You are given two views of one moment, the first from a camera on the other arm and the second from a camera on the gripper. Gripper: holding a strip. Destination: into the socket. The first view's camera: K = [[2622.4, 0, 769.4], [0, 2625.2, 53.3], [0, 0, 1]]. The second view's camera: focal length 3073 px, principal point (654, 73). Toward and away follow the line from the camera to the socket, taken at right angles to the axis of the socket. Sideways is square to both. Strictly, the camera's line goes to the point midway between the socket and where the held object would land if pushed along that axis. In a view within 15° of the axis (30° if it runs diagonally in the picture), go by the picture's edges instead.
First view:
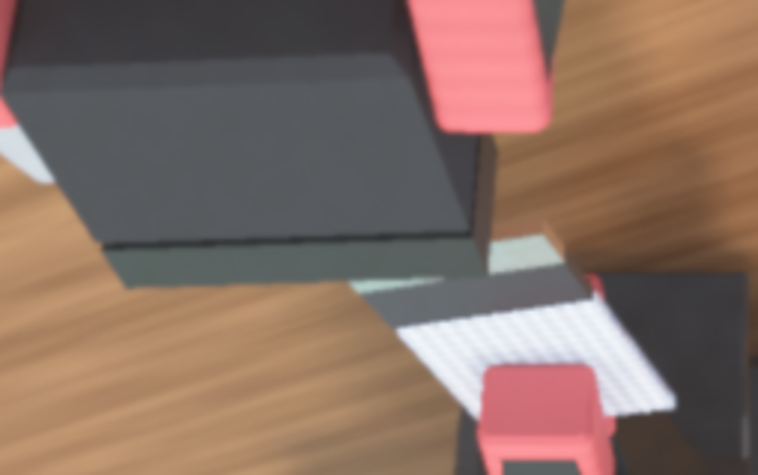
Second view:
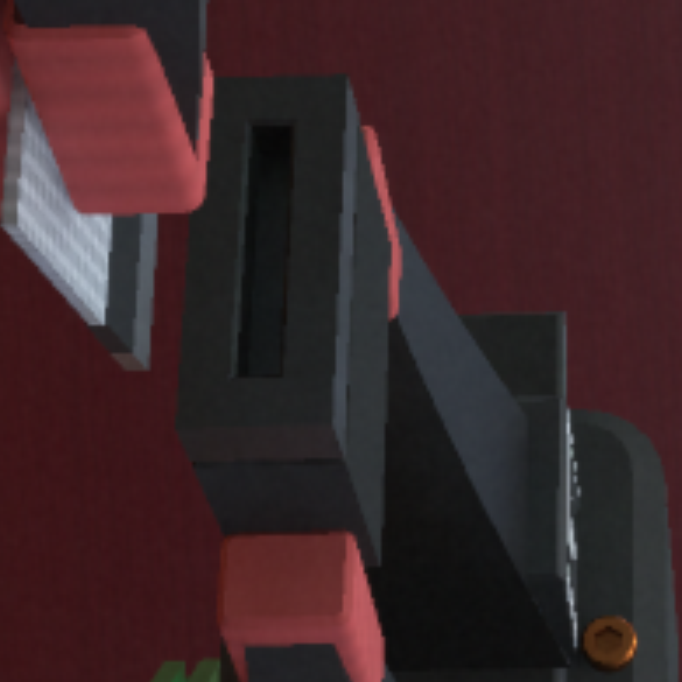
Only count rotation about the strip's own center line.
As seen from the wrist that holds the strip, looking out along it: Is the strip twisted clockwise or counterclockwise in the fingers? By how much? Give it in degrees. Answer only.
clockwise, 1 degree
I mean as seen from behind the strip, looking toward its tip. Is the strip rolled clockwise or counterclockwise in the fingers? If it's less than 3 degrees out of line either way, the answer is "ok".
ok
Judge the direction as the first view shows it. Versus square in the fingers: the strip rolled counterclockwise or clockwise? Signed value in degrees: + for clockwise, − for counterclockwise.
-1
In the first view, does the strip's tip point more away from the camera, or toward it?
toward
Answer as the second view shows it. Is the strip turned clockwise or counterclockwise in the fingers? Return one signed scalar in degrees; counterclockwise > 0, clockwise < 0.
-1
